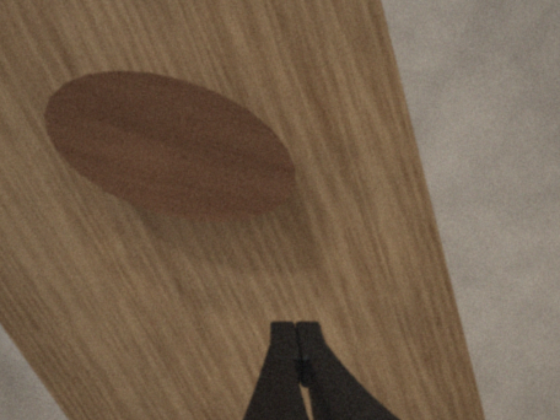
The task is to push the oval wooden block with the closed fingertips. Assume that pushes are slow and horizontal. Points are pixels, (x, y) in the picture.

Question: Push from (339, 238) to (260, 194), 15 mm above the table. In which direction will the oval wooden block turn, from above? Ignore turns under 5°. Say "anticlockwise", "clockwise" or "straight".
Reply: straight
